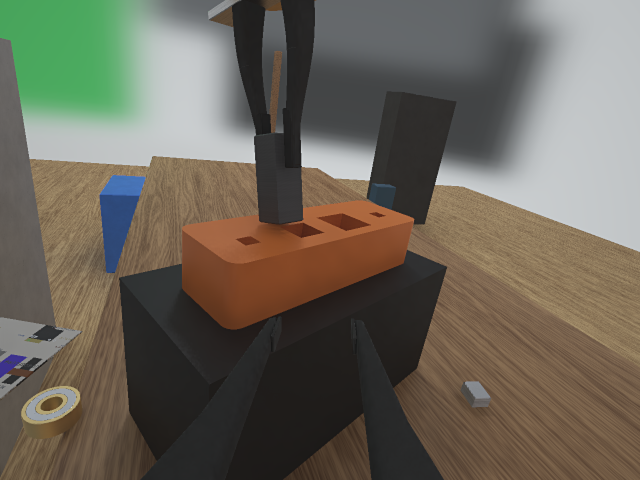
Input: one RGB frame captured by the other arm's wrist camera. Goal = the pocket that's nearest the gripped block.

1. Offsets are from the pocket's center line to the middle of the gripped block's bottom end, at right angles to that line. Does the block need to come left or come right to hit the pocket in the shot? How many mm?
Right, 15.3 mm
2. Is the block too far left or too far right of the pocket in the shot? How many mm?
Left, 15.3 mm
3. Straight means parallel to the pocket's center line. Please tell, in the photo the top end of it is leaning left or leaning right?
left
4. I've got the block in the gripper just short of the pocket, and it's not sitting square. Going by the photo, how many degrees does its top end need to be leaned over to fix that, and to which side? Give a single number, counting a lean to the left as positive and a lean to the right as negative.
-9°
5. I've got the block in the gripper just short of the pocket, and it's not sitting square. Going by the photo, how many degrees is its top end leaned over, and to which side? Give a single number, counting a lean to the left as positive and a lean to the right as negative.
9°
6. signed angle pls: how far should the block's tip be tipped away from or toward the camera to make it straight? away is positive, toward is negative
+11°
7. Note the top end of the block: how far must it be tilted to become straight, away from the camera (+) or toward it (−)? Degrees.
-11°
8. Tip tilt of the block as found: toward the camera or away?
As found, the tip is tilted 11° toward the camera.
